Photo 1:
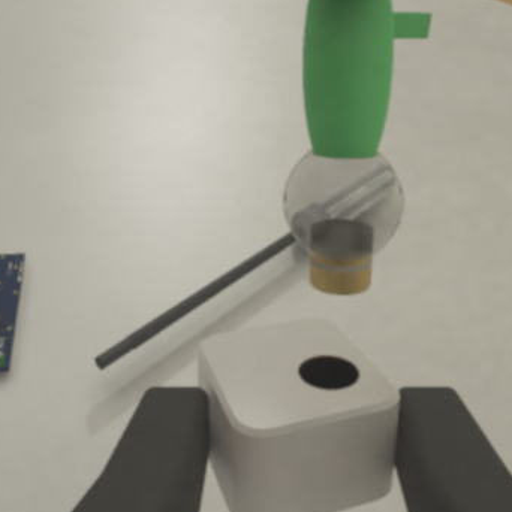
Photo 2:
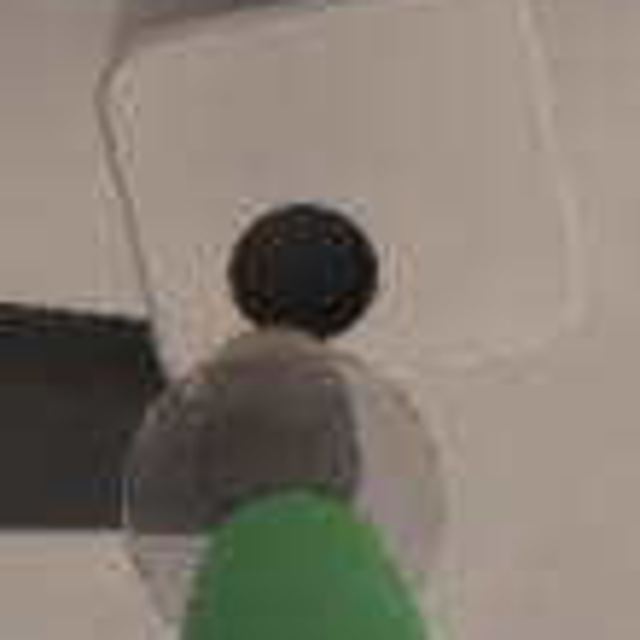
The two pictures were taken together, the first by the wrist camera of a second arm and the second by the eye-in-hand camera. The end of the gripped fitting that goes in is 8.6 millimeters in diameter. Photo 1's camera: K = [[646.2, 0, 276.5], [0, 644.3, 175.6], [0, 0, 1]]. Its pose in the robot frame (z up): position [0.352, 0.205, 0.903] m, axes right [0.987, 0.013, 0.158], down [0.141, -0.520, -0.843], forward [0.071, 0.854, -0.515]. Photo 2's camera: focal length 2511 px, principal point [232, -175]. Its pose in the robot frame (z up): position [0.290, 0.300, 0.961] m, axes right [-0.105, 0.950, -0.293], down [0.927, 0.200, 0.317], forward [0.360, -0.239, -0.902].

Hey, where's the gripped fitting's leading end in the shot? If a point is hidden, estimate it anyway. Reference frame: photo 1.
[340, 283]
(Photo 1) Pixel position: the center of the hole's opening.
[328, 371]
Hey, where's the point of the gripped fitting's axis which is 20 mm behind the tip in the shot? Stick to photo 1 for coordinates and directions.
[344, 144]
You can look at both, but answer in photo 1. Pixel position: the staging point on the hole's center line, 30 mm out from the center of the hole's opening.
[336, 180]
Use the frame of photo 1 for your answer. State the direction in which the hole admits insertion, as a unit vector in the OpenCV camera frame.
[-0.02, 0.96, 0.28]
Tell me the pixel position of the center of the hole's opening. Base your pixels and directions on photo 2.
[303, 274]
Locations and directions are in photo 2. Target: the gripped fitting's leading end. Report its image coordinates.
[271, 396]
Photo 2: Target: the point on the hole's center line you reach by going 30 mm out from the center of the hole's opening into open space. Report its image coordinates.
[311, 516]
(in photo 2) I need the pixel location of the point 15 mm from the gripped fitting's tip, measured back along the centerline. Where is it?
[288, 531]
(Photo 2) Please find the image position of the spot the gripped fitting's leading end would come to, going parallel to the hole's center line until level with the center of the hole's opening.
[271, 284]
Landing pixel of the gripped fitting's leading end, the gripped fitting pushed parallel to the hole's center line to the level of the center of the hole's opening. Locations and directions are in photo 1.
[335, 379]
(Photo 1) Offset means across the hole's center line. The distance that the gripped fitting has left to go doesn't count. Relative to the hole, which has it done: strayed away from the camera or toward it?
toward
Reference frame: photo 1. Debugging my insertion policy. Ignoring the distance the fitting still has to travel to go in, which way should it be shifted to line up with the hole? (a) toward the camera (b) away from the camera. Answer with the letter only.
b
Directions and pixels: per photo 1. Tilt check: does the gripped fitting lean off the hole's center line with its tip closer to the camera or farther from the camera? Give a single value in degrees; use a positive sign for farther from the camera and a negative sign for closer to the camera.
-3
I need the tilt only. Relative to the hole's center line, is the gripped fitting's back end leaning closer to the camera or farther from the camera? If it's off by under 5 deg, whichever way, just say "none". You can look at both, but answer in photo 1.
none
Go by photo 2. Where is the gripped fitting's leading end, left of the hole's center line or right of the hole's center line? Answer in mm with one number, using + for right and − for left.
-2
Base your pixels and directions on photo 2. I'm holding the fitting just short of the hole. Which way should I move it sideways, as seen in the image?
Right.
